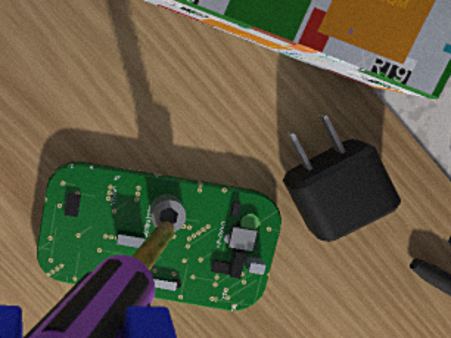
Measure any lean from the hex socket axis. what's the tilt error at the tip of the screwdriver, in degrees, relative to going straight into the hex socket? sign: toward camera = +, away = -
-8°
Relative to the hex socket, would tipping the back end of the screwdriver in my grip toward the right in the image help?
Yes
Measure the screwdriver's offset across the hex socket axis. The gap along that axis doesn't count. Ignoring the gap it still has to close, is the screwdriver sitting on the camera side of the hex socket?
No
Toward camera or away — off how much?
4.1 mm away from the camera.
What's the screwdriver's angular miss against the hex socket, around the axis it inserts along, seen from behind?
9 degrees counterclockwise
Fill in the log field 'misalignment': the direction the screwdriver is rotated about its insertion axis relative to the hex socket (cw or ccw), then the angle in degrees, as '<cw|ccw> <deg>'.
ccw 9
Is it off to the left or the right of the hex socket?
left
